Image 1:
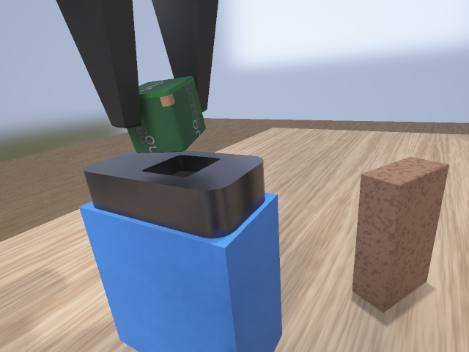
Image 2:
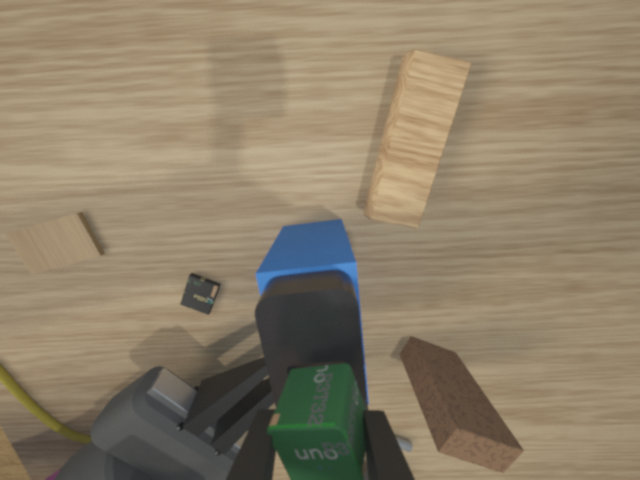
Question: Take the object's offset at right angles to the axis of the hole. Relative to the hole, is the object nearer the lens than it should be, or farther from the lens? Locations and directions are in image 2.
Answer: Nearer

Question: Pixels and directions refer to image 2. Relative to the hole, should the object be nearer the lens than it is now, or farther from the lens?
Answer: Farther

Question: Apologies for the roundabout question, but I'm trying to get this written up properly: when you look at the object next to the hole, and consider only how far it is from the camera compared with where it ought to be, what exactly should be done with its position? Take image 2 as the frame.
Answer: Move it farther from the camera

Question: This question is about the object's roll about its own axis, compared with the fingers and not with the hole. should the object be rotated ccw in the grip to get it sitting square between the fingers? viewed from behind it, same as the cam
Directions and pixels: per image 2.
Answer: no

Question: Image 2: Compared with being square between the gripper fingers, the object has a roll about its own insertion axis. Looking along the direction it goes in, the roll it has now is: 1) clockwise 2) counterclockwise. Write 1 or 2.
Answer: 2

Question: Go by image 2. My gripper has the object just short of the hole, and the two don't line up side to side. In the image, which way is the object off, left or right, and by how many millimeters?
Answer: Right, 3 mm

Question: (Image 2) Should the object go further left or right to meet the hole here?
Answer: left

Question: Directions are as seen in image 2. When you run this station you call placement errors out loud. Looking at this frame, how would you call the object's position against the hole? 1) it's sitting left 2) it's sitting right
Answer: 2

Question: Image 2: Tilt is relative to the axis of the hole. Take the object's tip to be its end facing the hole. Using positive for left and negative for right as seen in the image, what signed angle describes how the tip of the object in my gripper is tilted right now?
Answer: -11°

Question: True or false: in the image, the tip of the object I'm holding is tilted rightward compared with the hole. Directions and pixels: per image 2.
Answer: True

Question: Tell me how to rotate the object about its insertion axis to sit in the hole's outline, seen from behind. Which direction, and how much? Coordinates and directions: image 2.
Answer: Clockwise, 12 degrees

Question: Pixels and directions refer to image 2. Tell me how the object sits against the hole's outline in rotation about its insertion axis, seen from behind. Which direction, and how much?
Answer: Counterclockwise, 12 degrees

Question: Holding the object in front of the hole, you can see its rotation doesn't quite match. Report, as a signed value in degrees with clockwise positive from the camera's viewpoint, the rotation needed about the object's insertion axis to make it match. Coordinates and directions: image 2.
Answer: +12 degrees
